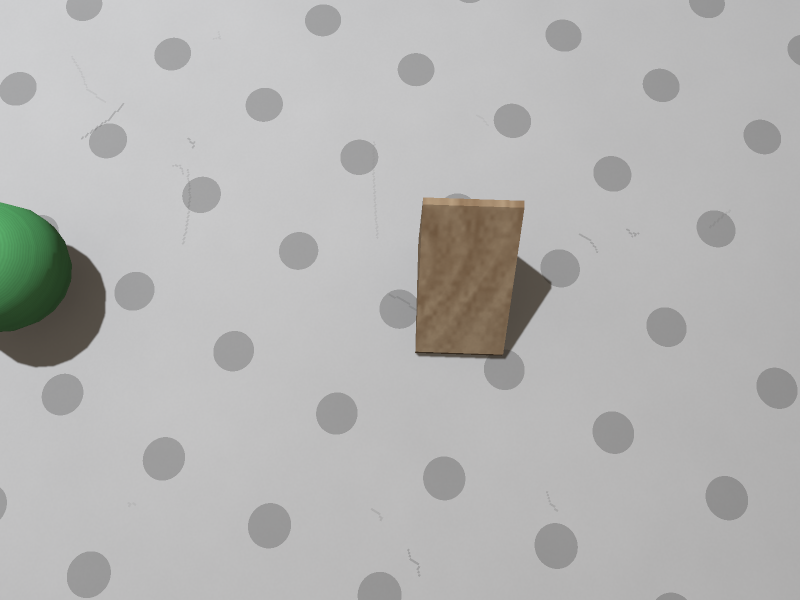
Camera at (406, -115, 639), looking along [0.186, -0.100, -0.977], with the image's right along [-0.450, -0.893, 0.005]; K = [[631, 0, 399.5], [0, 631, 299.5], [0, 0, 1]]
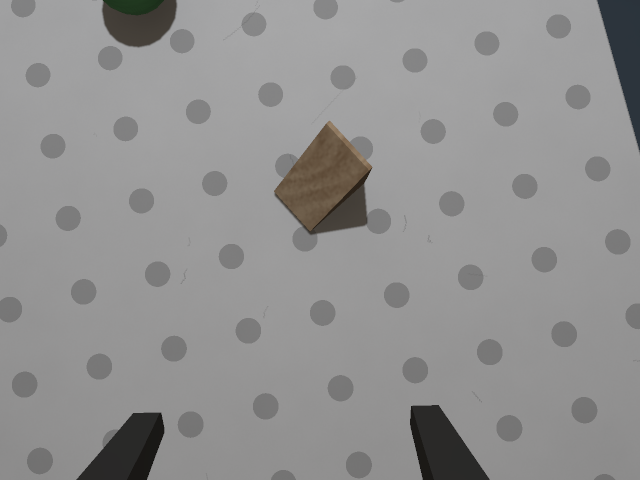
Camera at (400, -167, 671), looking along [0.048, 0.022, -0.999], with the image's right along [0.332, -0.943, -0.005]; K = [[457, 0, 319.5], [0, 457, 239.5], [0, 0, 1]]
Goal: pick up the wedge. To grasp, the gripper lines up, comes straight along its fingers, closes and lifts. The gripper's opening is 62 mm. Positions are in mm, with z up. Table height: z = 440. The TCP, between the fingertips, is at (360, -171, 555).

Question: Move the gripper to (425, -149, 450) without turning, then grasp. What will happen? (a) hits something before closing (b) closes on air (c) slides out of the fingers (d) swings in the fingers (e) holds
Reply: c

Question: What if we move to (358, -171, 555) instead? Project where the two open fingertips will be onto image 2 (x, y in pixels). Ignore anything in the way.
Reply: (160, 429) and (407, 422)

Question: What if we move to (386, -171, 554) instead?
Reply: (199, 322) and (442, 315)

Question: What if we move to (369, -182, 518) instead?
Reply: (241, 369) and (429, 364)
